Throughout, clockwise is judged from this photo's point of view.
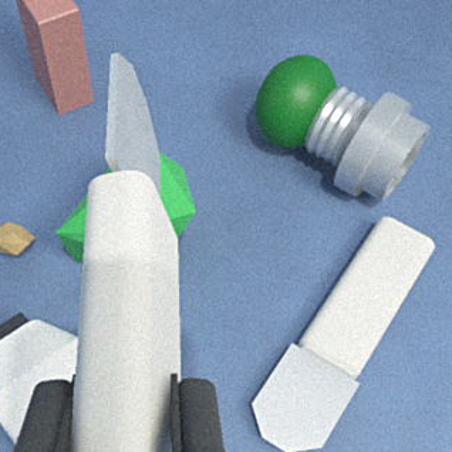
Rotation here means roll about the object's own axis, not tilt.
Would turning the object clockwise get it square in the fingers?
Yes
